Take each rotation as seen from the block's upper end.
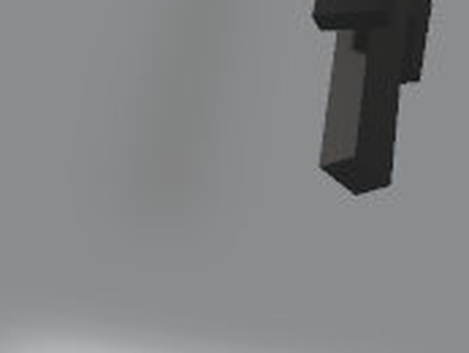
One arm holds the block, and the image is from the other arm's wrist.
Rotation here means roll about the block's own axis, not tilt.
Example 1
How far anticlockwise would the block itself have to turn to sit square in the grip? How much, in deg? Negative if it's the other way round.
16

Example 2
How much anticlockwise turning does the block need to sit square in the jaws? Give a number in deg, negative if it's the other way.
16

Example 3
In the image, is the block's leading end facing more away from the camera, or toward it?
toward
